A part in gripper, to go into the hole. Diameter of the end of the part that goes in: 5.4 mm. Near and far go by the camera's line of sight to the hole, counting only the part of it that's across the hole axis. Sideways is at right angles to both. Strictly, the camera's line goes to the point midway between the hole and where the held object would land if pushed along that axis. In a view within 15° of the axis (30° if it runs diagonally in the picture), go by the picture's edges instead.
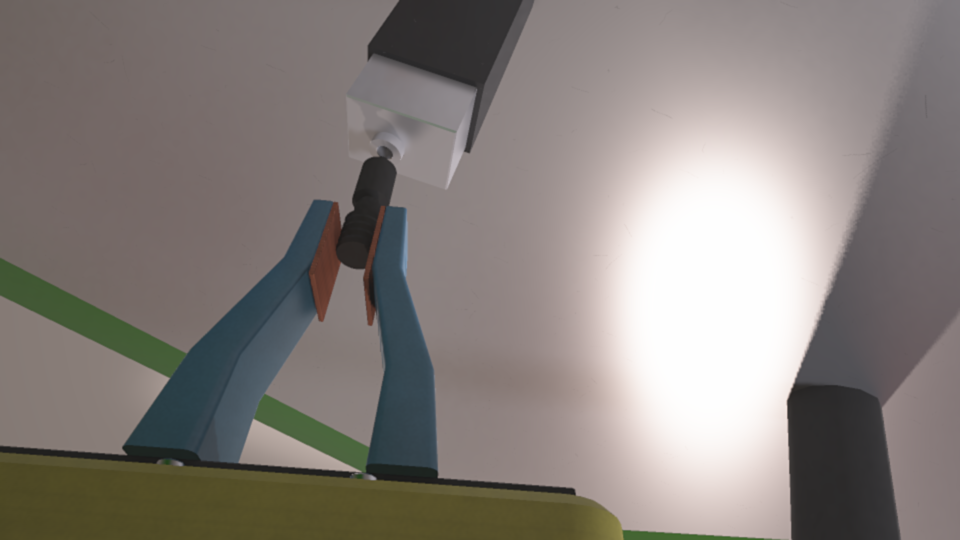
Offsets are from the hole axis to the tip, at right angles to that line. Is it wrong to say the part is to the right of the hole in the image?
No
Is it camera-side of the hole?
No.
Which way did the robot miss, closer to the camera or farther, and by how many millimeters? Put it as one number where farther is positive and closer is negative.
+1.4 mm
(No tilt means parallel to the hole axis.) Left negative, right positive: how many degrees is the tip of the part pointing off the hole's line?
-8.0°
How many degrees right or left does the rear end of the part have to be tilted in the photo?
8.0° left.
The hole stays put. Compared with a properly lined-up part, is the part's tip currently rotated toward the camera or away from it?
The tip is rotated 13.8° away from the camera.
